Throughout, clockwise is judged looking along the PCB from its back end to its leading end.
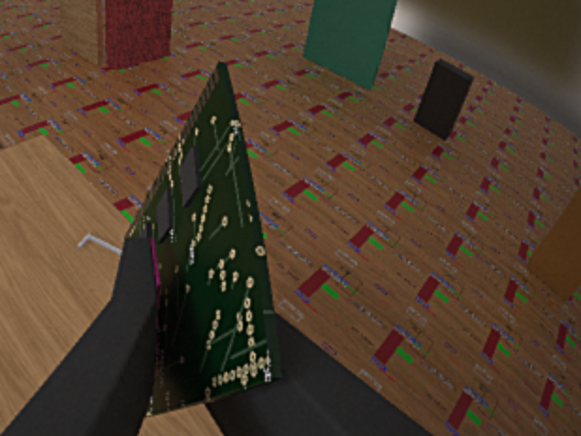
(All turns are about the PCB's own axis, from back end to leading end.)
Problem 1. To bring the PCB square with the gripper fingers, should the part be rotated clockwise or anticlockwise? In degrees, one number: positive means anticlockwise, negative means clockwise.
+14.8

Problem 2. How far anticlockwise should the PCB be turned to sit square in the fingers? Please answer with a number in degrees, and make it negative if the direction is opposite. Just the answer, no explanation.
+14.8
